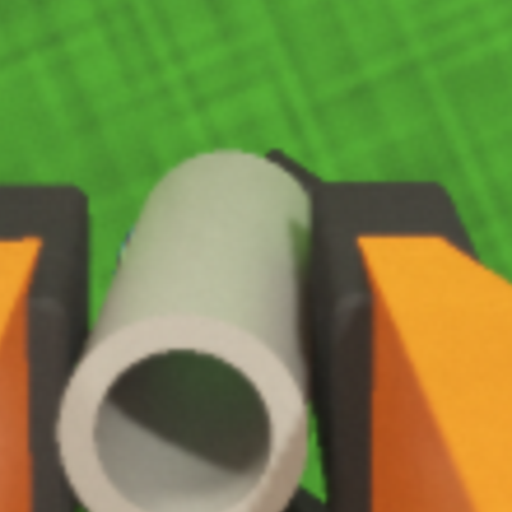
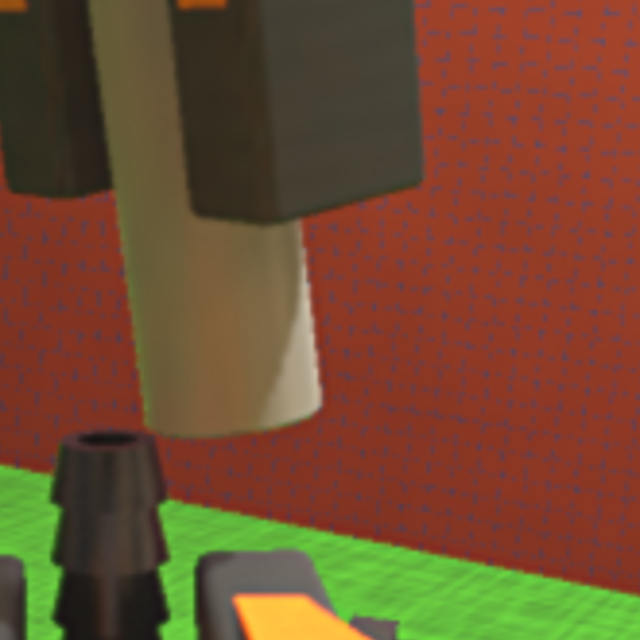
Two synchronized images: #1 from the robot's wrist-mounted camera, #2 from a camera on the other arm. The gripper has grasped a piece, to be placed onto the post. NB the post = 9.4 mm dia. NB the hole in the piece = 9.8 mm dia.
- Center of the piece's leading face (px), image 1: (228, 239)
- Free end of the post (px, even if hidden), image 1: (186, 366)
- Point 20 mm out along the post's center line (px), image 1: (185, 427)
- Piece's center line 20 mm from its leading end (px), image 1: (211, 312)
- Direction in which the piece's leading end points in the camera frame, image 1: [0.06, -0.17, 0.98]
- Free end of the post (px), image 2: (107, 439)
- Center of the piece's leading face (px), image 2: (233, 416)
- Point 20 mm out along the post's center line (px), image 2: (103, 173)
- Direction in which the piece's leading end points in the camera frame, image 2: [0.14, 0.96, 0.24]
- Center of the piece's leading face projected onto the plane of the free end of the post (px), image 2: (233, 428)
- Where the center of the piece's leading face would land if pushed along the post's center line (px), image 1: (228, 238)
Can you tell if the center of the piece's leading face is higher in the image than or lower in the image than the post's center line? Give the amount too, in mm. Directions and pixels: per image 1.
10 mm higher
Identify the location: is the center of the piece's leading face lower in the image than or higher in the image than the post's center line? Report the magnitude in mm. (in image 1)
10 mm higher
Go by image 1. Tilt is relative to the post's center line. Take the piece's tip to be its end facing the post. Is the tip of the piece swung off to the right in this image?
Yes.
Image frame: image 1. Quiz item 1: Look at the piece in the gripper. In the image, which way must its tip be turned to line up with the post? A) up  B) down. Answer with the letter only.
B
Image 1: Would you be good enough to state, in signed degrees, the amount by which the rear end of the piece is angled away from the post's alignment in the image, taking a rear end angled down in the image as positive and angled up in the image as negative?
+6°
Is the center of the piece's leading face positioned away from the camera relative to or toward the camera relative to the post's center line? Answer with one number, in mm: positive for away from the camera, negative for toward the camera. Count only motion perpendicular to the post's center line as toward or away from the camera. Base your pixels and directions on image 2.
3
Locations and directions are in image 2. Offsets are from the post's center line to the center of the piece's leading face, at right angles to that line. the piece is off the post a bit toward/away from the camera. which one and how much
away, 3 mm
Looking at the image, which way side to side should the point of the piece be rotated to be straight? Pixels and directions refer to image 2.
Left
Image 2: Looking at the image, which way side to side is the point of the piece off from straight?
Right
